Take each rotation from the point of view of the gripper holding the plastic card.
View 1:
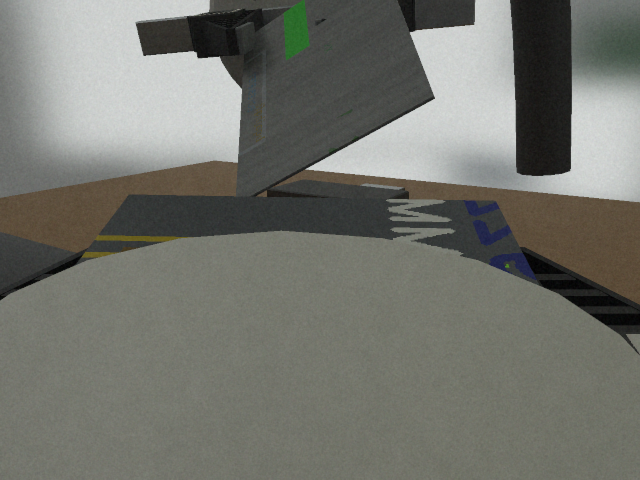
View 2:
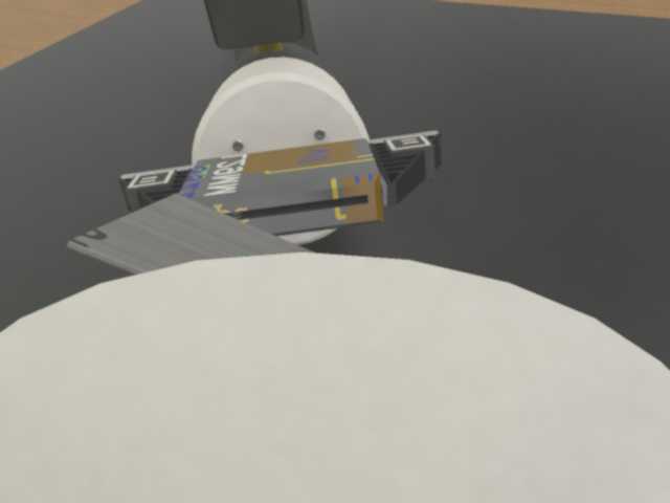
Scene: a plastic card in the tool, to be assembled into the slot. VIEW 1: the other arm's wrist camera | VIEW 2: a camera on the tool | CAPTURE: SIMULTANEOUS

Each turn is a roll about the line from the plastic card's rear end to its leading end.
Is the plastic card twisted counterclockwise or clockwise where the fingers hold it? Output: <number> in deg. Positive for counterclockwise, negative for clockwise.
-24.8
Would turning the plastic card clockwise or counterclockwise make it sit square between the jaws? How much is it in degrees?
24.8° counterclockwise
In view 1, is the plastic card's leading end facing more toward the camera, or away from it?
Toward
